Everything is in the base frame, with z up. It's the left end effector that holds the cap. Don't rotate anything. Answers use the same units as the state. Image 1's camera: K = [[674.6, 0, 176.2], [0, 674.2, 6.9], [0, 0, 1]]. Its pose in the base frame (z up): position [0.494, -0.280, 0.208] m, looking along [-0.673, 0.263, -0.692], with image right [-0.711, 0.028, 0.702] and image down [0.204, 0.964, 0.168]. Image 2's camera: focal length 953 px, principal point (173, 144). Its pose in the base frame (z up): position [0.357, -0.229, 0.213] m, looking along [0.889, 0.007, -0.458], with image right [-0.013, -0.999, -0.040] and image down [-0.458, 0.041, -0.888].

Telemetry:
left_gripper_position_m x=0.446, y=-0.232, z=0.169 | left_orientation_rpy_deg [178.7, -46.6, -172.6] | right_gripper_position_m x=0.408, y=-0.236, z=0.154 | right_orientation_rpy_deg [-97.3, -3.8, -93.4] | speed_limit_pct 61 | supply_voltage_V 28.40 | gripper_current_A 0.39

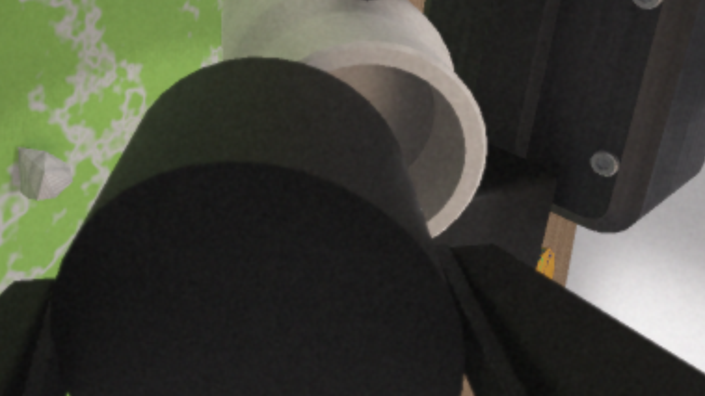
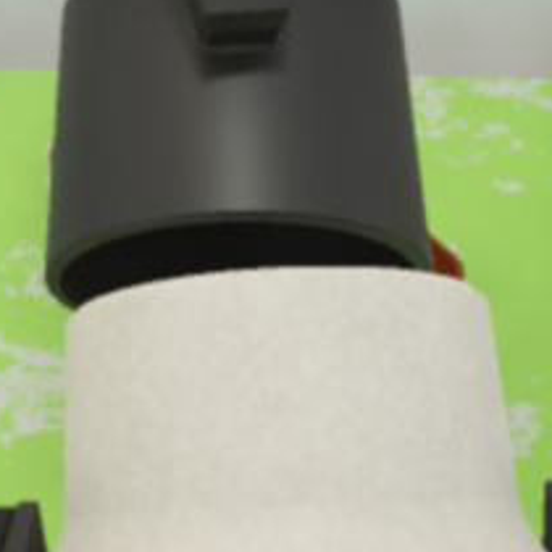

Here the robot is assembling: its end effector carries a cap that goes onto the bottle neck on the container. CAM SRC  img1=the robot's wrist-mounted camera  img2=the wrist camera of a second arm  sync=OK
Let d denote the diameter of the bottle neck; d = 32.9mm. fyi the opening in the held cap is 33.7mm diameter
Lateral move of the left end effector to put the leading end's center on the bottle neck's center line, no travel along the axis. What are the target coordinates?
x=0.437, y=-0.234, z=0.179
